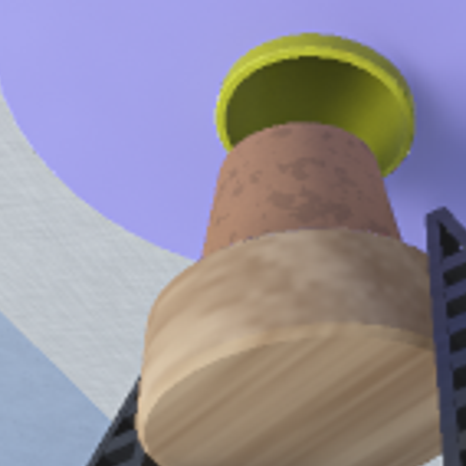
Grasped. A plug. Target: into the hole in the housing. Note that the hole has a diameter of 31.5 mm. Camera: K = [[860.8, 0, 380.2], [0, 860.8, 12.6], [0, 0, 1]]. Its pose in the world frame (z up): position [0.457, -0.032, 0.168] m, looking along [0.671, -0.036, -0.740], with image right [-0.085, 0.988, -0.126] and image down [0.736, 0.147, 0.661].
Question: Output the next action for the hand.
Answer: Tilt the plug's rear end 8° to the left and 3° nearer to the camera, pivoting on its leading end. Shift the plug 1.6 mm to the right and 1.3 mm nearer to the camera. Then slide it straight in.
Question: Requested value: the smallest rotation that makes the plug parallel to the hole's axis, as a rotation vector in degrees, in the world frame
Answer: [8, -3, 1]
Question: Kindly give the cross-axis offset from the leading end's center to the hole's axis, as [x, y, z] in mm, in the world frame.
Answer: [-1.2, 1.7, -0.3]
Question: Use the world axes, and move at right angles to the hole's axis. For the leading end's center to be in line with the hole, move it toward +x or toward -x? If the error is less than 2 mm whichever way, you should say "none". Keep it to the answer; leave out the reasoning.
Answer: none
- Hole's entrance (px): (315, 127)
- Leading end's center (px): (299, 178)
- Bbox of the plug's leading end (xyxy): [218, 122, 377, 228]
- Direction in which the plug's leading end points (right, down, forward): [-0.12, -0.62, 0.77]
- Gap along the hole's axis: 11.1 mm
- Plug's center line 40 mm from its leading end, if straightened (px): (268, 411)
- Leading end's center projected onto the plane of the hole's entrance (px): (305, 132)
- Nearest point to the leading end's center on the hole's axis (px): (309, 174)
